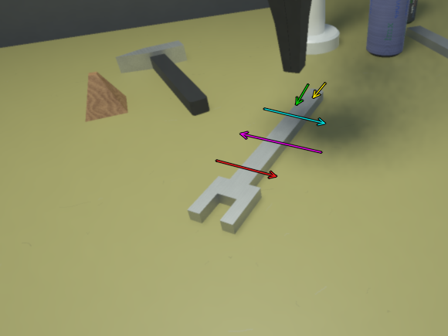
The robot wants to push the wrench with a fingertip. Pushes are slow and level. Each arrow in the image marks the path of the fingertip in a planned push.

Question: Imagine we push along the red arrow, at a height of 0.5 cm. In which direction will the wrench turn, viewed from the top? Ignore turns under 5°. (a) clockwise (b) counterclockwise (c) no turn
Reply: b
